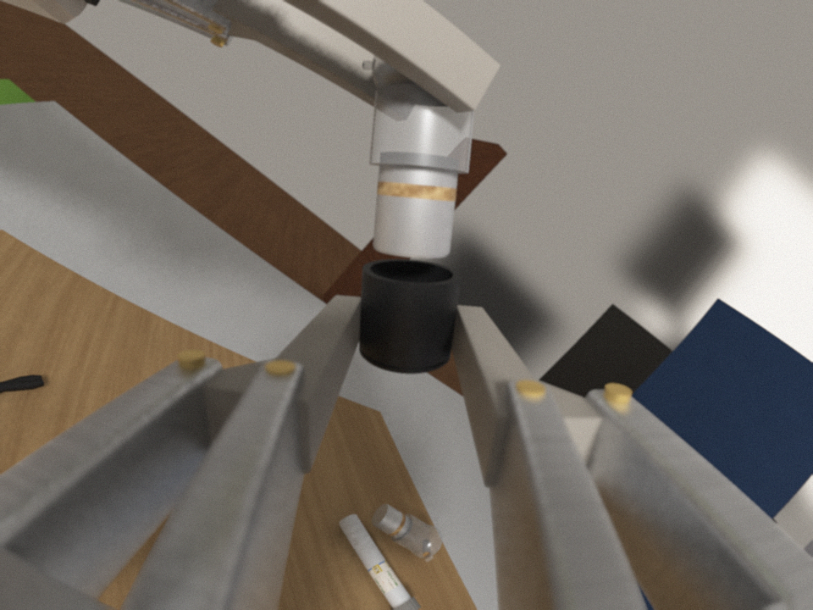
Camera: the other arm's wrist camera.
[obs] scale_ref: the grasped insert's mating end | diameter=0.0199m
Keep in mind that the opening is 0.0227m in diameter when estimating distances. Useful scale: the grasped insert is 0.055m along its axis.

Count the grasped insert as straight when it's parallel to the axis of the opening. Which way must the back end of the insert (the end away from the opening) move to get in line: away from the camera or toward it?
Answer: Toward it
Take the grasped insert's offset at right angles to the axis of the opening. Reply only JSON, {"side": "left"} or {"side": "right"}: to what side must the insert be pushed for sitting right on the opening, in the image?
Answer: {"side": "right"}
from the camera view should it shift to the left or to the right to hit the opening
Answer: to the right
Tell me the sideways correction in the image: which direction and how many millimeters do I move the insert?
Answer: Right, 0.6 mm
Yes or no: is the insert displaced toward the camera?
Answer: Yes
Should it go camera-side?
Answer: No.
